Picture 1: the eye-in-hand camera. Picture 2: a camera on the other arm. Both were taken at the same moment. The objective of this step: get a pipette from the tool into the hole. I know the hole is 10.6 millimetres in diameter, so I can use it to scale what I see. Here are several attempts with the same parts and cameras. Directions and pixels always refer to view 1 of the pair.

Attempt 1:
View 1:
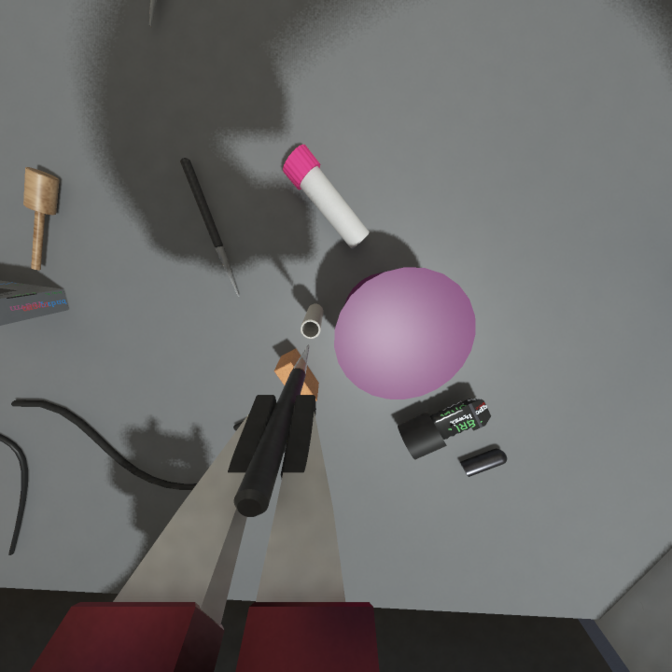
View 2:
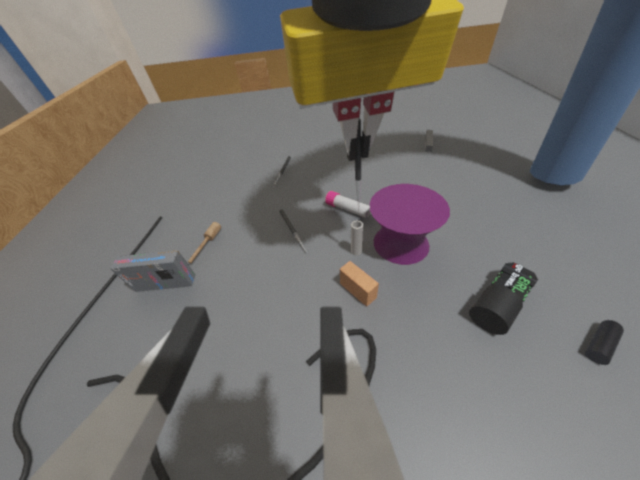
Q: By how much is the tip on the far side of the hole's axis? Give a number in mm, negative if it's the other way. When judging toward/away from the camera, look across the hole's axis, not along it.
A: 2

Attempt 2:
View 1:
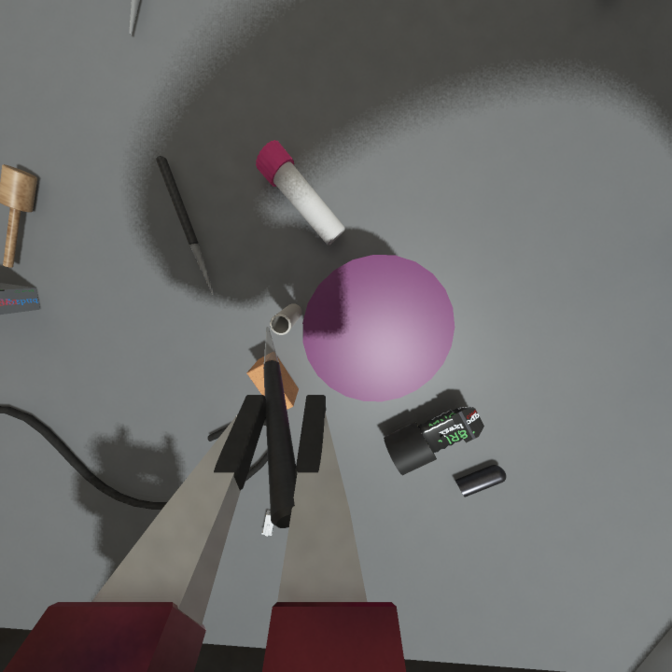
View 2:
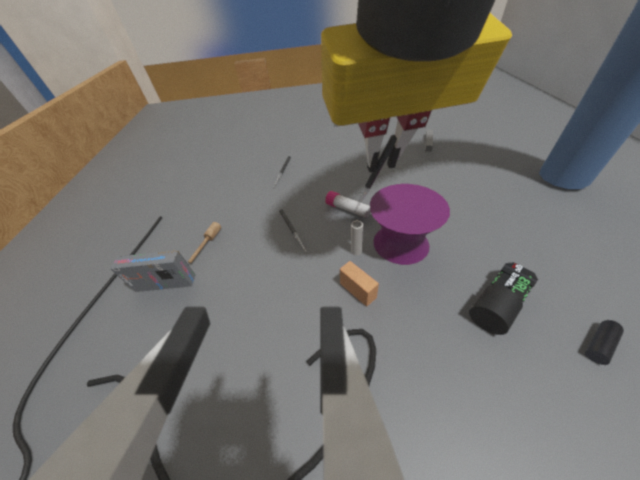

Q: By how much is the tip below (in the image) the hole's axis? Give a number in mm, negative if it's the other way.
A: -2

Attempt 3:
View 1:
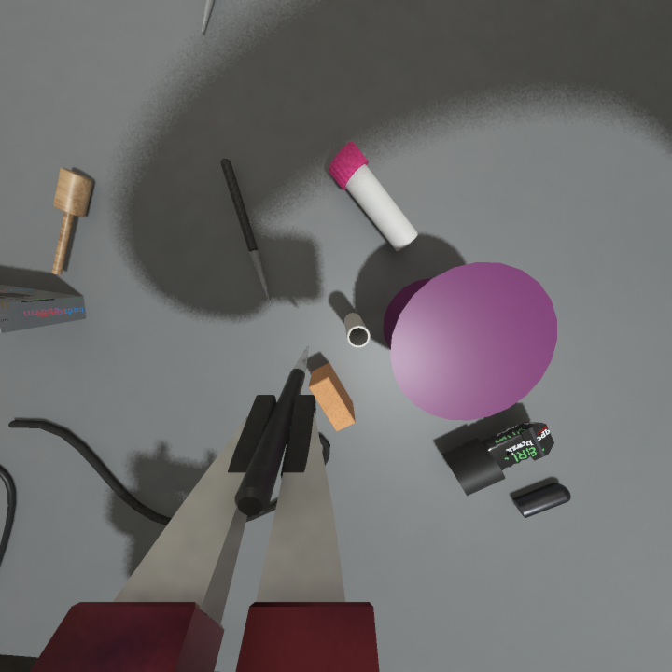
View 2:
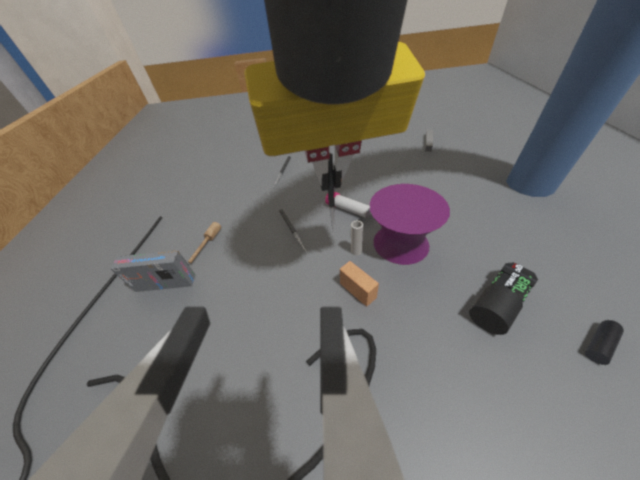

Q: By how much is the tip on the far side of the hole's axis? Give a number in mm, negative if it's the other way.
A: 7

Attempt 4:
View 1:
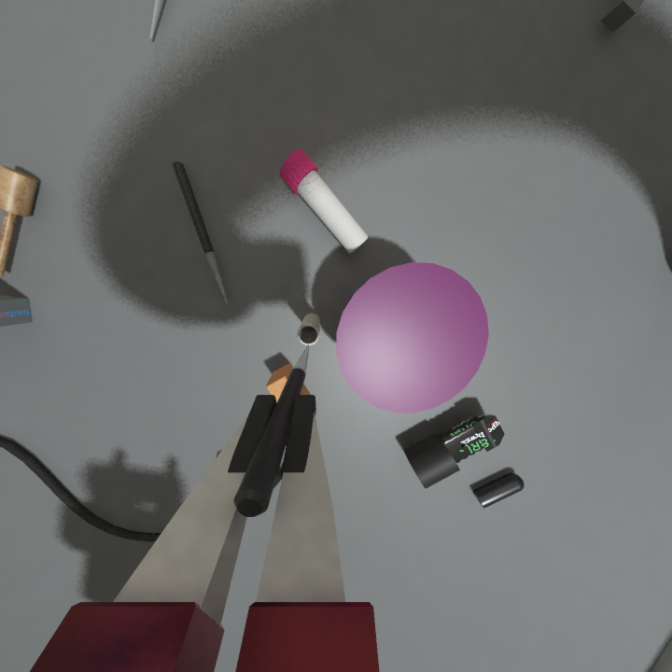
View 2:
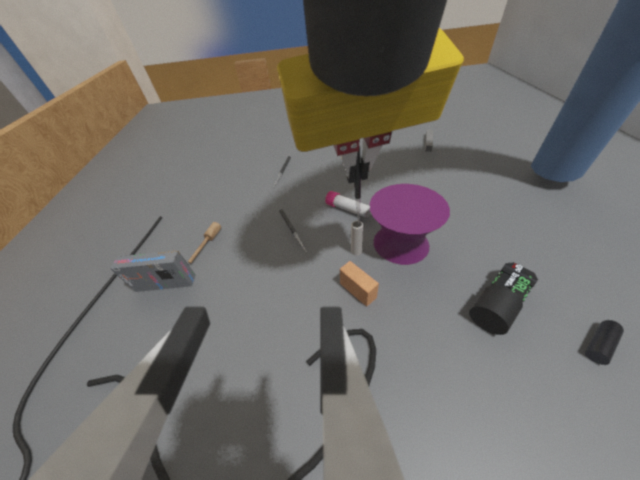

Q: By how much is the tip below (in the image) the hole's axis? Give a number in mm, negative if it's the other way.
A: 5

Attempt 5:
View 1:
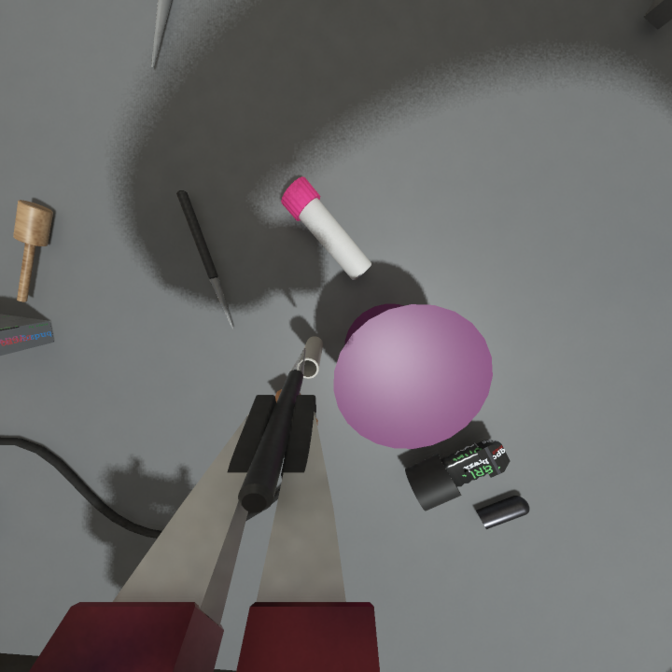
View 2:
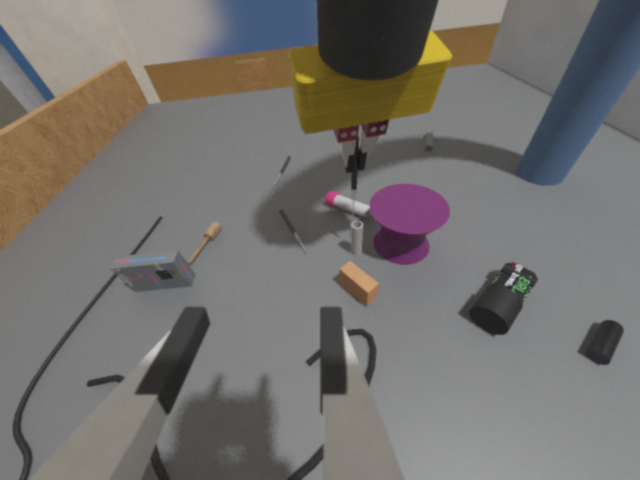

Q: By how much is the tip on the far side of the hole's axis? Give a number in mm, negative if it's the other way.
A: -11
